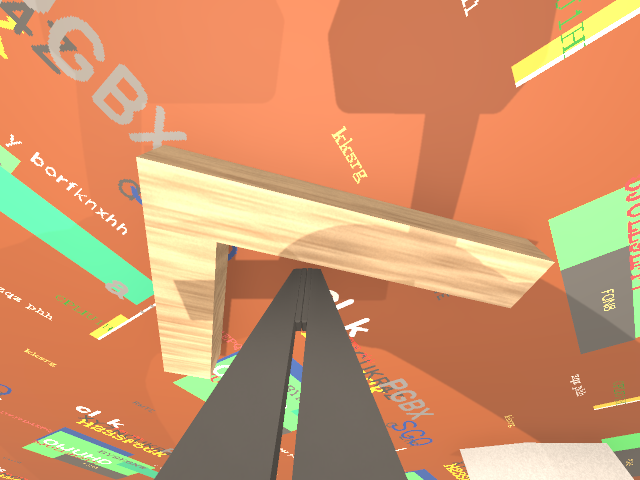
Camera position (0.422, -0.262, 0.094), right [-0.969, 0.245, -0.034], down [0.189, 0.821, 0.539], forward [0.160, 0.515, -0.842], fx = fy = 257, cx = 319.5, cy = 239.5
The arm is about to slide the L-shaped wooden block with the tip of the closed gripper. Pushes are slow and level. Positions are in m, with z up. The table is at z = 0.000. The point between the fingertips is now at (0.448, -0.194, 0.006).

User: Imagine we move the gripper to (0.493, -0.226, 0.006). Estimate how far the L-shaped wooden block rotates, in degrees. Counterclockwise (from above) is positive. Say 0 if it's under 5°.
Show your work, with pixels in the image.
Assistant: The push goes from (307, 272) to (177, 230).
In the image, it goes mostly left.
The center of mass is at (279, 266).
The push's line passes through the center of mass.
Pushing left, through the center of mass, slides it with almost no turn.
Answer: 0

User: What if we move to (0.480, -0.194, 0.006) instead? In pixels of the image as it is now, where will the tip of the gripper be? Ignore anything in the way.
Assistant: (240, 284)
